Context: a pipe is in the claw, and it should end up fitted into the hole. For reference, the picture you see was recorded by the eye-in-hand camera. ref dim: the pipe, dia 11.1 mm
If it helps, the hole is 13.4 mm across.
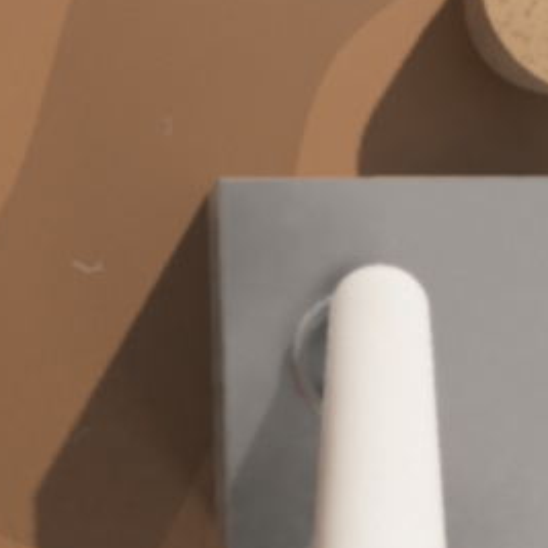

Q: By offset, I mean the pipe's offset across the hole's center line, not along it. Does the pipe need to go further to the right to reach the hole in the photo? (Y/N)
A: N
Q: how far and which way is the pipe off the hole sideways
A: 1 mm right
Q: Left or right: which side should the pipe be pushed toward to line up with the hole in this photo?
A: left
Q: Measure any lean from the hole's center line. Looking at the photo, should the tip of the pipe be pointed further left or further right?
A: It should be pointed further left.
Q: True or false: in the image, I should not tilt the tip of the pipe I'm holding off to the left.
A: False
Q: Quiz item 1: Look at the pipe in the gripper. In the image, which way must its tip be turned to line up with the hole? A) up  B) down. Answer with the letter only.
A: B
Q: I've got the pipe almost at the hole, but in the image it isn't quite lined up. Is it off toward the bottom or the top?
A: top
